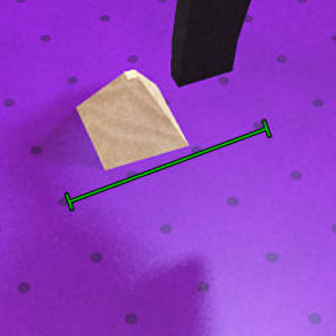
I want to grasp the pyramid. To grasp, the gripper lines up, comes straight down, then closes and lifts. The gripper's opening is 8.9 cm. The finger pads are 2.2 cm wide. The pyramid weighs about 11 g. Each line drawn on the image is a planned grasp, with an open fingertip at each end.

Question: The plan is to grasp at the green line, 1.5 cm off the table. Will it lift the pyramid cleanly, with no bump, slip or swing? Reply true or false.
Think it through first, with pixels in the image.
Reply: Open fingertips: (69, 201) and (266, 128)
Way in: clear.
Between the pads: nothing. They close 1.4 cm to the side of it.
Answer: false
